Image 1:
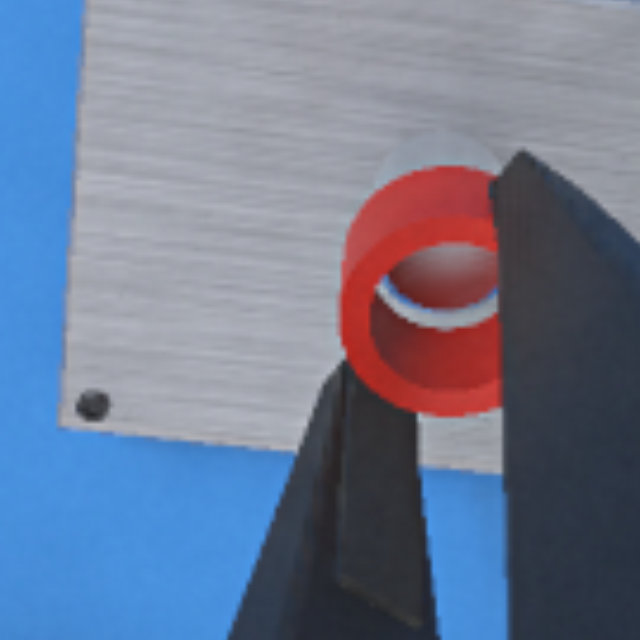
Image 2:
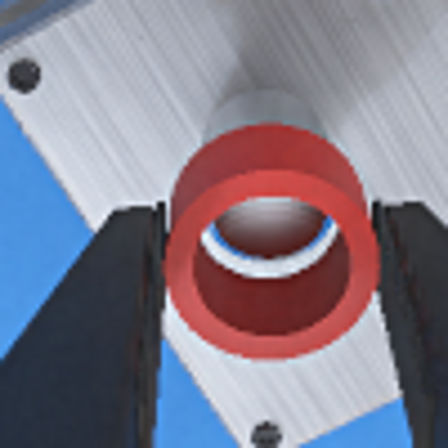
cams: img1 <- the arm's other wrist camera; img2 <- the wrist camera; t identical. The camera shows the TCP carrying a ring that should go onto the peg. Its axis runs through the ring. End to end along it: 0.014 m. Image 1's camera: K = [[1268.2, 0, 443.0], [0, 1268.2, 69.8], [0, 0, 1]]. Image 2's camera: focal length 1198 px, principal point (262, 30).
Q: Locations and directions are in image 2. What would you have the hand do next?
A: It's lined up and straight, so push it straight on.
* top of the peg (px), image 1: (445, 255)
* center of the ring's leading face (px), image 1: (447, 261)
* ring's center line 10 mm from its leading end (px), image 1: (451, 301)
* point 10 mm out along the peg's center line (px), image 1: (448, 295)
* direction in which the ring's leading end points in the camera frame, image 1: [-0.04, -0.33, 0.94]
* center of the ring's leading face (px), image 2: (267, 213)
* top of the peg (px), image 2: (269, 207)
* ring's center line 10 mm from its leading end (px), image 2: (270, 251)
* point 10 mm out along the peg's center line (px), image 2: (272, 244)
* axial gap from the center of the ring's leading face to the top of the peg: 2 mm
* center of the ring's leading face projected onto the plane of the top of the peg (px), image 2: (267, 207)
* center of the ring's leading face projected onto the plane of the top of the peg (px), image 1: (447, 254)
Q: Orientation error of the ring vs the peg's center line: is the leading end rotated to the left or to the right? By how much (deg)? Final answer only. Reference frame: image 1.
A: 0 degrees
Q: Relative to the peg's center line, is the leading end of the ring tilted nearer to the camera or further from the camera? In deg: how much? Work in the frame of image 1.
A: 0 degrees
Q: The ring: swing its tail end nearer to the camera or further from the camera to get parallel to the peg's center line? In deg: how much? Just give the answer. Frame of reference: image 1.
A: 0 degrees
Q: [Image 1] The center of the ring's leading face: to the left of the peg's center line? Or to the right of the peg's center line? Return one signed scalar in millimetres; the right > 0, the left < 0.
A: 0
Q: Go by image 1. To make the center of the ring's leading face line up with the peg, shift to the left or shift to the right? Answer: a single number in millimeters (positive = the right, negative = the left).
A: 0
